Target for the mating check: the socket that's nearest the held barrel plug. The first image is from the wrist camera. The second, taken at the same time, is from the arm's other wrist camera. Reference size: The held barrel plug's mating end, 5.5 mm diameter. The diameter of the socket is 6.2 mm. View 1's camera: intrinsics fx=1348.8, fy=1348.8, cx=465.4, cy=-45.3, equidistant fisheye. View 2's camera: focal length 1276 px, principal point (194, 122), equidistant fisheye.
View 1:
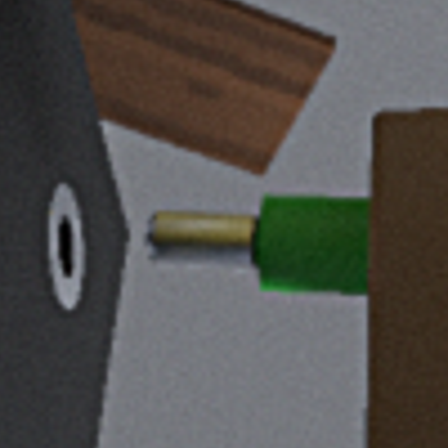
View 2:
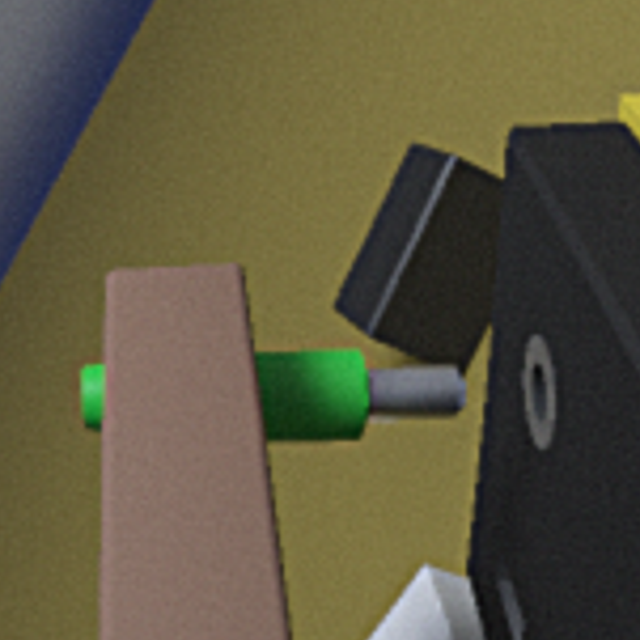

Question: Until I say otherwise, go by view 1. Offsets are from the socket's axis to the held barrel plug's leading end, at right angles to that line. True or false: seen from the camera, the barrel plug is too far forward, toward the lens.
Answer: False
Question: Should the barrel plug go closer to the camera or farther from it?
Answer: Closer
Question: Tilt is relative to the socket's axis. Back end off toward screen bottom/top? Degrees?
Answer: Toward screen bottom, 5°
